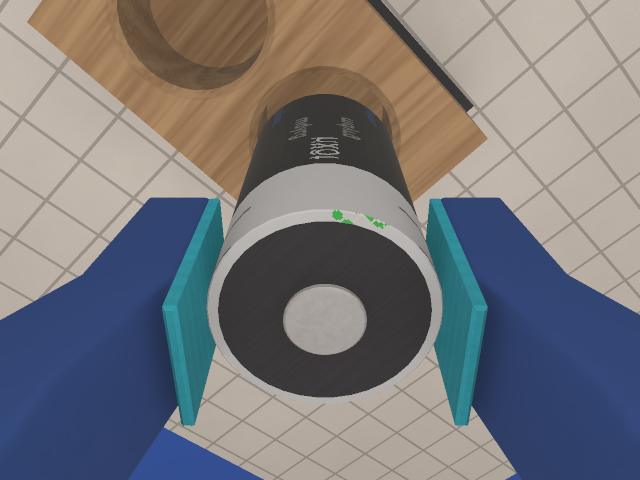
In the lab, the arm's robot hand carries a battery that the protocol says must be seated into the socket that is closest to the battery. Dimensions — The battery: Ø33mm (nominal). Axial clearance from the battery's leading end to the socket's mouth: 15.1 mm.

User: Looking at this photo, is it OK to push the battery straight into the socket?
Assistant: Yes. It's lined up and straight, so guide it straight in.
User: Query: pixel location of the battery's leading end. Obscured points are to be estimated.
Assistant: (324, 163)
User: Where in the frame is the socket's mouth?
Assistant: (324, 144)
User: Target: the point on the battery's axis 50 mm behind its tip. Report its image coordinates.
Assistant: (324, 276)
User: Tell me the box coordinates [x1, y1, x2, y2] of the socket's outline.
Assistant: [256, 75, 392, 205]
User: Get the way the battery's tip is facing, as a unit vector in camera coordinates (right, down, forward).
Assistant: [0.00, -0.47, 0.88]
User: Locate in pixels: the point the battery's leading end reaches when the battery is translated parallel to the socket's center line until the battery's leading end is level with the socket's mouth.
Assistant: (324, 143)
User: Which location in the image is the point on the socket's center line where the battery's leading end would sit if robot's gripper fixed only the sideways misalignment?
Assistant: (324, 164)
